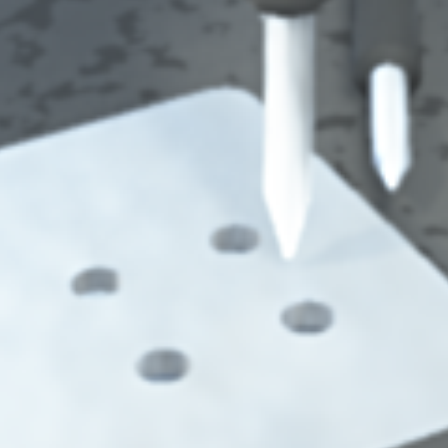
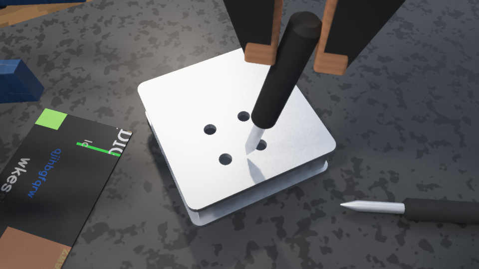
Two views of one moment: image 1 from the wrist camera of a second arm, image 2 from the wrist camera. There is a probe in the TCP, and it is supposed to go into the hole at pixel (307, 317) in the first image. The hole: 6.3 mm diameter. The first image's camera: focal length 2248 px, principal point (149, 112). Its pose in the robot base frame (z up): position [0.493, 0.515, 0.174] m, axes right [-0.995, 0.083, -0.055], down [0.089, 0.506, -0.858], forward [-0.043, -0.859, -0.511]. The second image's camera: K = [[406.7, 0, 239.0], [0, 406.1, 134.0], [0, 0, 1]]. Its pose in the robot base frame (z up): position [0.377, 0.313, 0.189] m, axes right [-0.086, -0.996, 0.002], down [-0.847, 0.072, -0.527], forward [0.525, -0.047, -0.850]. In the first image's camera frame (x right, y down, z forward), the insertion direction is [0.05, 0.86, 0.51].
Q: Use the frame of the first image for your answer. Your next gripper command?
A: Tilt the probe's upper end 11 degrees nearer to the camera, pivoting on its lower end. Shift the probe 2.0 mm to the right and 9.8 mm nearer to the camera. Then push it straight in.
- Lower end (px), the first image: (288, 255)
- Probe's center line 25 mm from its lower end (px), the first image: (287, 49)
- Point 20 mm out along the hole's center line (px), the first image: (304, 166)
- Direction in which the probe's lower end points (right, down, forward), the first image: [0.03, 0.94, 0.34]
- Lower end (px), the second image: (246, 154)
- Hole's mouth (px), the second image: (225, 159)
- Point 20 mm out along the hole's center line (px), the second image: (224, 136)
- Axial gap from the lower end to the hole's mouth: 1.8 mm
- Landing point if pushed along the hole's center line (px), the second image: (246, 156)
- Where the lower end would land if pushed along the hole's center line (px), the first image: (289, 268)
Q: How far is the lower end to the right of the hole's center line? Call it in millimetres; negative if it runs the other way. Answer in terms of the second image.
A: 9.9
